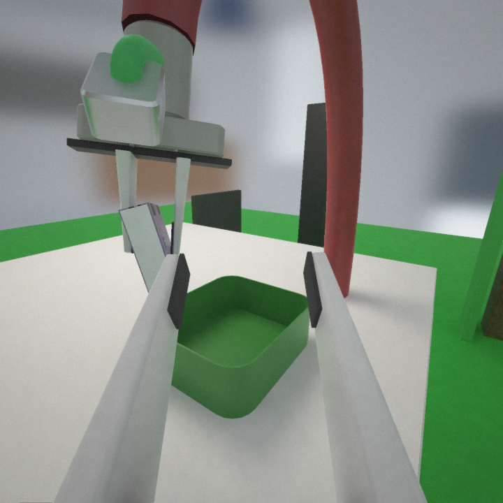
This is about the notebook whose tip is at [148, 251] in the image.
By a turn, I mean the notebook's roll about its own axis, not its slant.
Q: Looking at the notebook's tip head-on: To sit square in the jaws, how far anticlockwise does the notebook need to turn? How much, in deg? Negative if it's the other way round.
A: -19.9
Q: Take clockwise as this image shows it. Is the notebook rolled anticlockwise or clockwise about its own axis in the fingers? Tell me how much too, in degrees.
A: Anticlockwise, 19.9°
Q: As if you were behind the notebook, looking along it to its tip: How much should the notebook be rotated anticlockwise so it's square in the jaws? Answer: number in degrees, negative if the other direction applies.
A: 19.9
